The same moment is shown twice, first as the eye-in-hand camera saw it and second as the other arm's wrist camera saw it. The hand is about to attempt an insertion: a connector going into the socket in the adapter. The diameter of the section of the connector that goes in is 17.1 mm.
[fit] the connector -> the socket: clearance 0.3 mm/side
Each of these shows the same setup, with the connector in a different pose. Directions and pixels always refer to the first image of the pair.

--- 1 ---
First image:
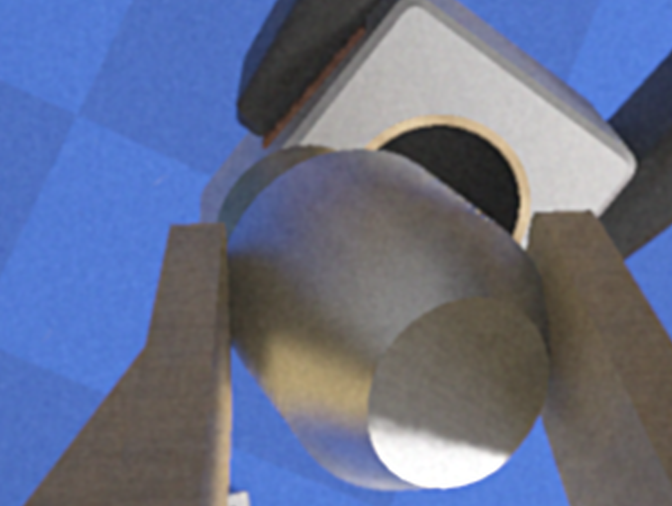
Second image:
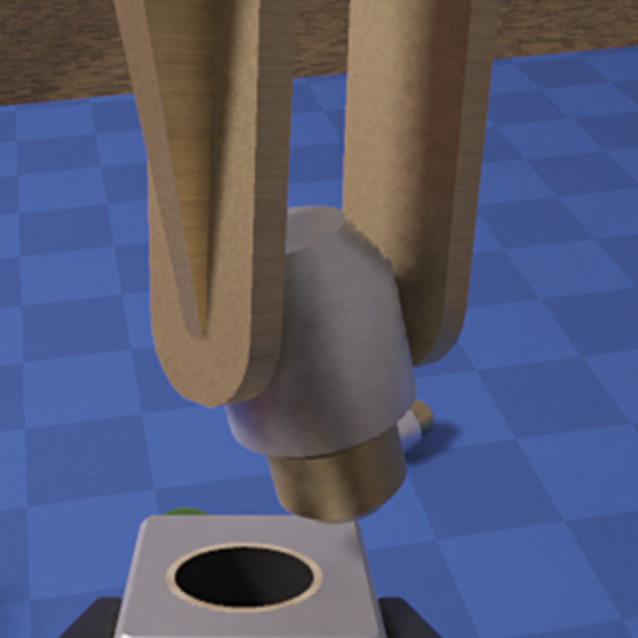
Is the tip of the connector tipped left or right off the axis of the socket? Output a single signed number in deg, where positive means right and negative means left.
-17
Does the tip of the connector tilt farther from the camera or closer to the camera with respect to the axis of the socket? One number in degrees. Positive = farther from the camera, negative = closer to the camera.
-5
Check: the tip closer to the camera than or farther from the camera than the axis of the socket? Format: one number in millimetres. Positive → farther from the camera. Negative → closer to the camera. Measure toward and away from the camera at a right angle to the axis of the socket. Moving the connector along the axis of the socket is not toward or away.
-5

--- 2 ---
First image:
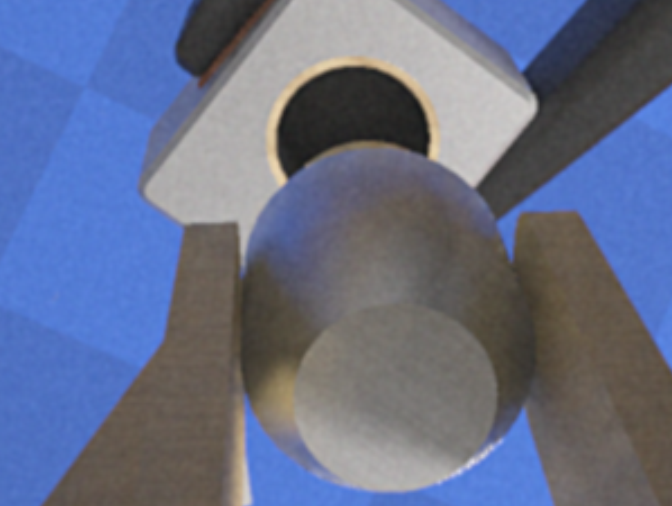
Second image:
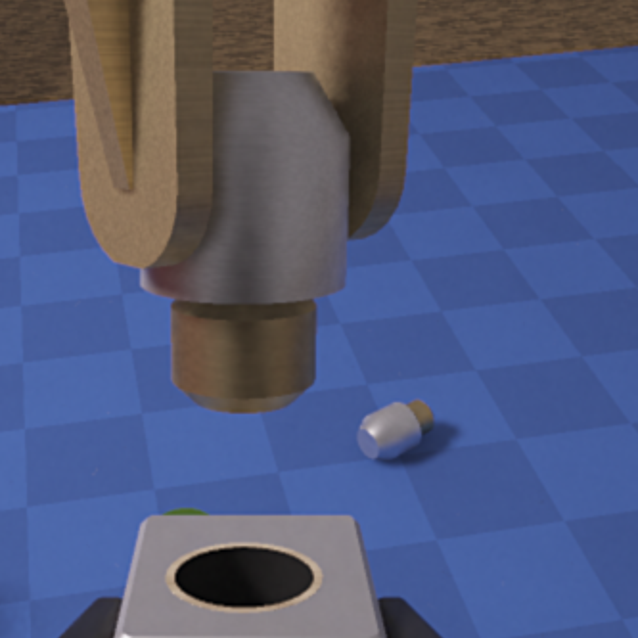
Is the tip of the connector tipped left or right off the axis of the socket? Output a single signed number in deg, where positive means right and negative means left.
0
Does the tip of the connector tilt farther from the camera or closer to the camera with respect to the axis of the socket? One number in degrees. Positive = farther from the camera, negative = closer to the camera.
0
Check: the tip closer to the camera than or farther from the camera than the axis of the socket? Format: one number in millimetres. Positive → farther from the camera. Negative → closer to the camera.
0

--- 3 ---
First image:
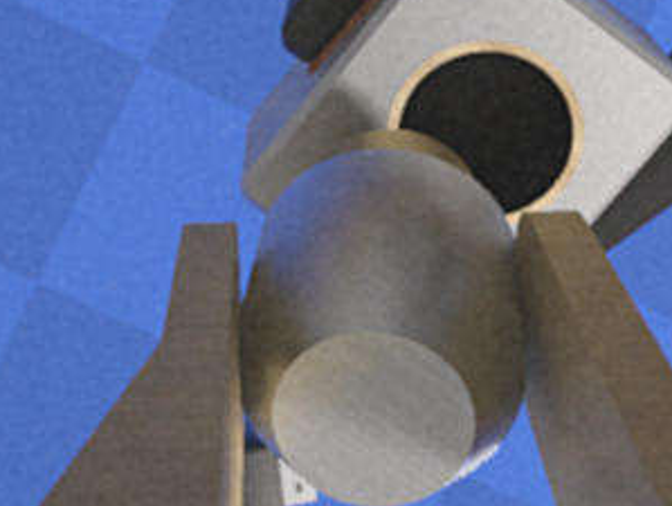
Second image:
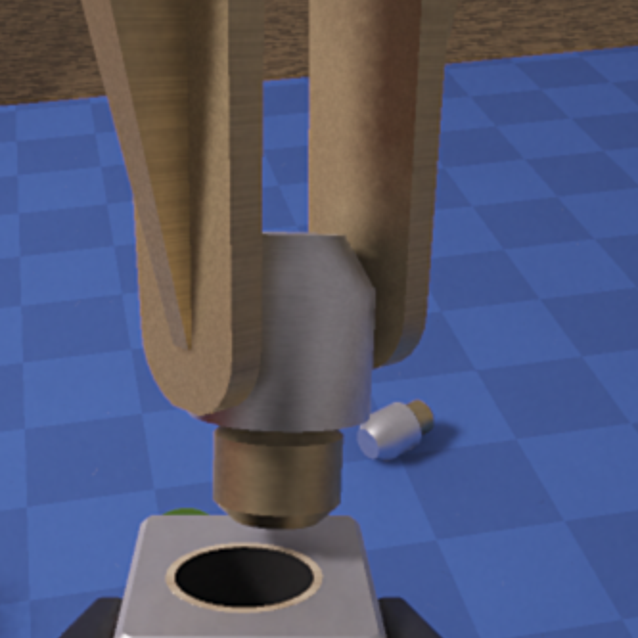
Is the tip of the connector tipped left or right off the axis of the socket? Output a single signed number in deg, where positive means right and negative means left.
7
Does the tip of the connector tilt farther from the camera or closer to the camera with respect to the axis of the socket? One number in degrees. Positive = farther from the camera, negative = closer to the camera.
-3
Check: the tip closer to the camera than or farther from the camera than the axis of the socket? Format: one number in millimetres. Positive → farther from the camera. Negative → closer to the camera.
3

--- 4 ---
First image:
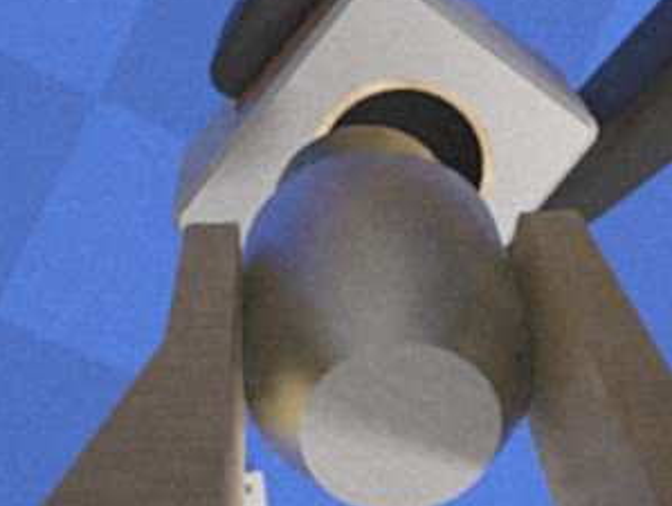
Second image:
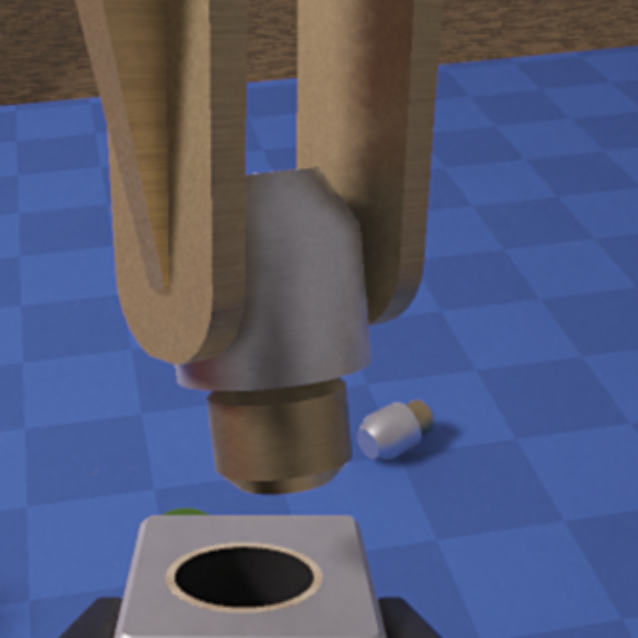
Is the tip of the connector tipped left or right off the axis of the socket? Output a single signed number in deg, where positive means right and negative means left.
0
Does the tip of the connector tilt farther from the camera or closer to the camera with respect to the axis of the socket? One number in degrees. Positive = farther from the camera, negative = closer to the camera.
-8
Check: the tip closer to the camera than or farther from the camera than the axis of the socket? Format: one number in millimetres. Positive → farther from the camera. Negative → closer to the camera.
-3

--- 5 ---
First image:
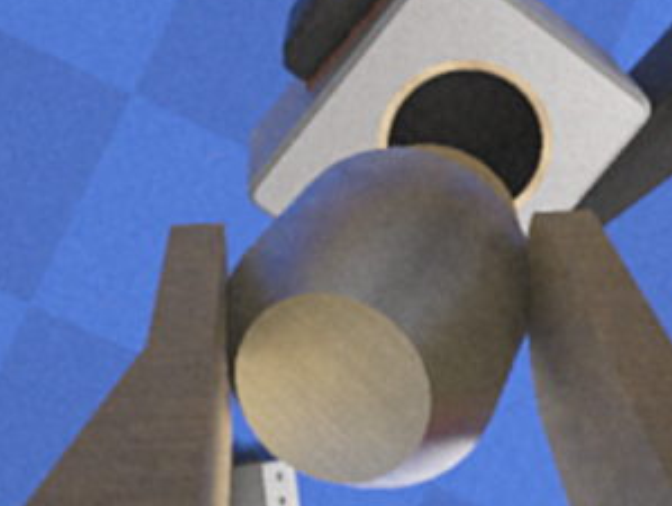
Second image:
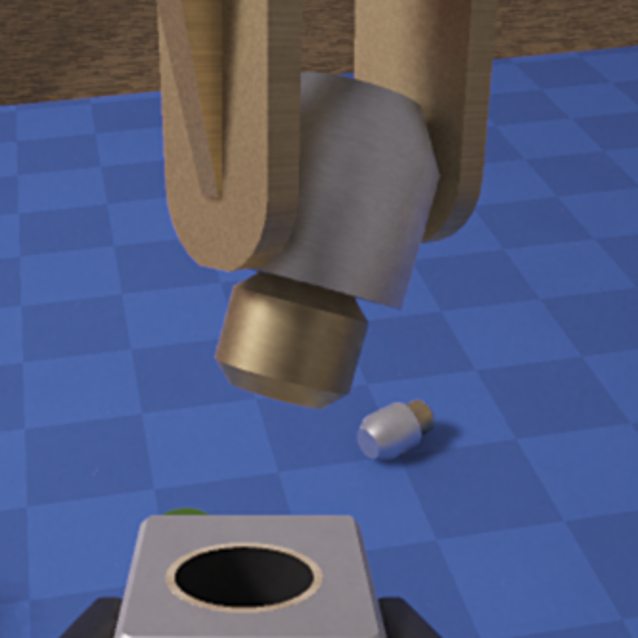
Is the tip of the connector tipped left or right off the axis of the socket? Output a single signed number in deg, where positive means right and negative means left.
17
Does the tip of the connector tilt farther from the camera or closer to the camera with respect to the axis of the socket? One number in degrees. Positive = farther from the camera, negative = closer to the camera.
7
